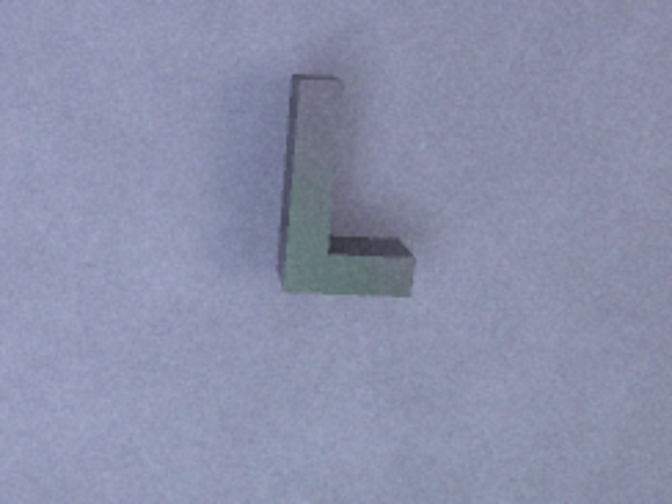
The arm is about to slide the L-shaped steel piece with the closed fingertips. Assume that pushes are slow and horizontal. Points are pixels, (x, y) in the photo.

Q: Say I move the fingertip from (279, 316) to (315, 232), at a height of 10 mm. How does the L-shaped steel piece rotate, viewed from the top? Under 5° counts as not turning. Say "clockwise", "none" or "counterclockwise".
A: none
